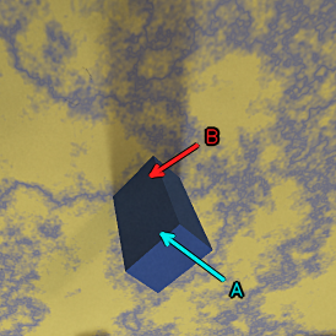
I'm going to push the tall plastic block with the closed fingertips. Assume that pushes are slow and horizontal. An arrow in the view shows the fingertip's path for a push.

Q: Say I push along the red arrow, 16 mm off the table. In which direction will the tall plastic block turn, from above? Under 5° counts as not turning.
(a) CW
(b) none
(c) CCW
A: c
